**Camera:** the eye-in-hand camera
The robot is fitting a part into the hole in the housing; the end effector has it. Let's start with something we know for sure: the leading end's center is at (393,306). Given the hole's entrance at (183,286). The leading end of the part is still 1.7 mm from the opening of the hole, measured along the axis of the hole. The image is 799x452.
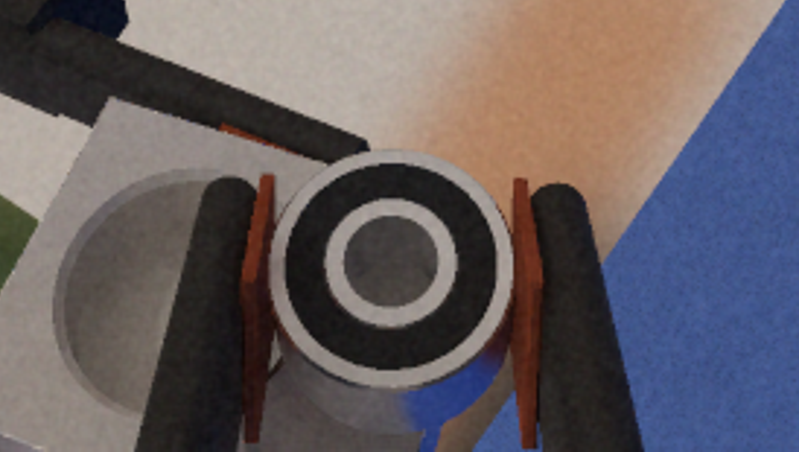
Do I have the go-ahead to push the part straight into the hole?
No. Tilt the part's tail end 2° to the right, pivoting on its leading end. Move the part 17.8 mm to the left and 5.3 mm further from the camera. Then guide it straight in.
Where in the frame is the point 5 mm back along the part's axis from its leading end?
(392,278)
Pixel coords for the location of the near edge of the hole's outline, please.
(188,410)
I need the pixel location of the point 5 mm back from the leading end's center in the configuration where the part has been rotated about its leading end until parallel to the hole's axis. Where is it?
(394,278)
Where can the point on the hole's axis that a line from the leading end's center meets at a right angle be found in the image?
(181,277)
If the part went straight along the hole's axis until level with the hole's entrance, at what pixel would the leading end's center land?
(393,315)
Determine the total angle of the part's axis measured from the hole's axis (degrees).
2°
